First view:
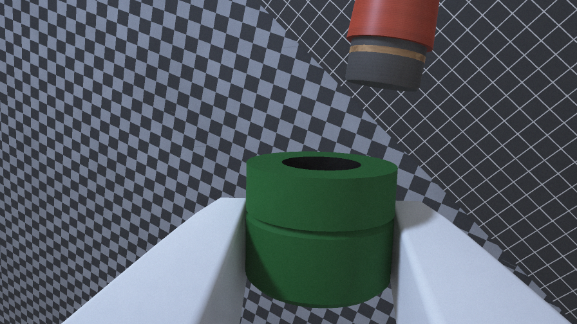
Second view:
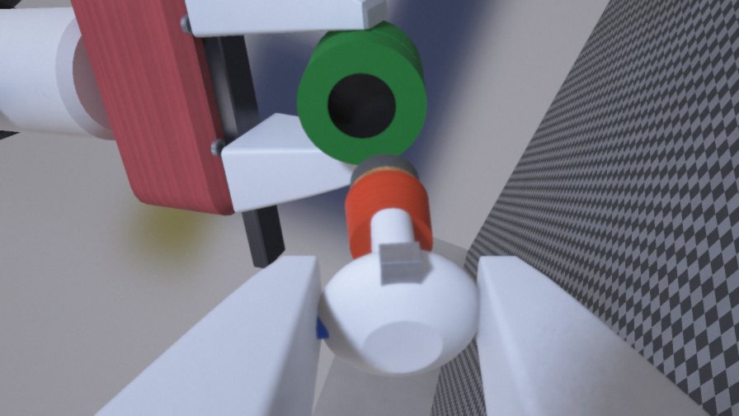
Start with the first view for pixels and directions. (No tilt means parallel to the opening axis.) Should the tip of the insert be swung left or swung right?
It should be swung right.
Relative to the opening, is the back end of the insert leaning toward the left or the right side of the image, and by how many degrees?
Toward the right side, 7 degrees
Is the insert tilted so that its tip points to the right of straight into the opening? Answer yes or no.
no
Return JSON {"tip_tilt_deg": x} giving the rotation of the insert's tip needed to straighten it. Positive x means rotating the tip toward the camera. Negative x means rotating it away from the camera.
{"tip_tilt_deg": -5}
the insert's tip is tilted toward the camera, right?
yes
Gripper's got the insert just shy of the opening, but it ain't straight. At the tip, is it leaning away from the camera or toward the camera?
Toward
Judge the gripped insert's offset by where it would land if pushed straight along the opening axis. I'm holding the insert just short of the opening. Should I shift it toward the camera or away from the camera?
I should shift it toward the camera.
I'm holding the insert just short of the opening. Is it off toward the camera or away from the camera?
It's off away from the camera.
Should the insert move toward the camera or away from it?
toward
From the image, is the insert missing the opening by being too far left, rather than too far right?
No
